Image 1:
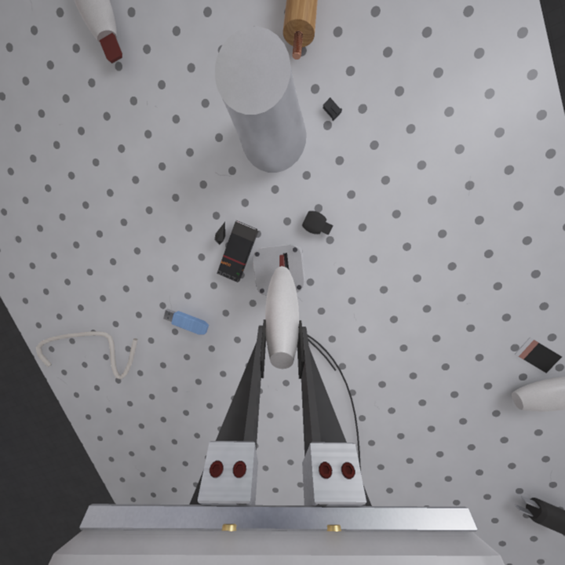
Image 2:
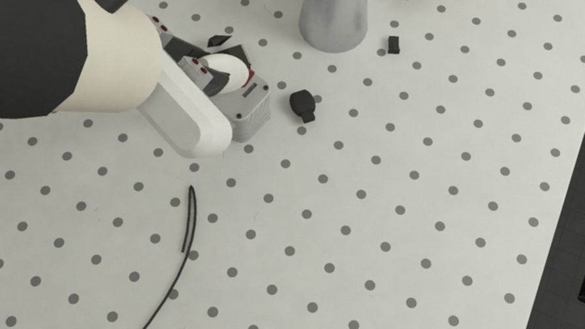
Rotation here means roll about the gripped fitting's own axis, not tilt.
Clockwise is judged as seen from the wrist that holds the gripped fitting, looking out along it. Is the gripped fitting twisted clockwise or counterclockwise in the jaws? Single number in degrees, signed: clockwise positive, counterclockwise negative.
-7
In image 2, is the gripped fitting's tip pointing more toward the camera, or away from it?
Away
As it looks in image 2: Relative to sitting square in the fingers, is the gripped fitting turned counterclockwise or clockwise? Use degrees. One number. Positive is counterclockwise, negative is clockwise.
+7
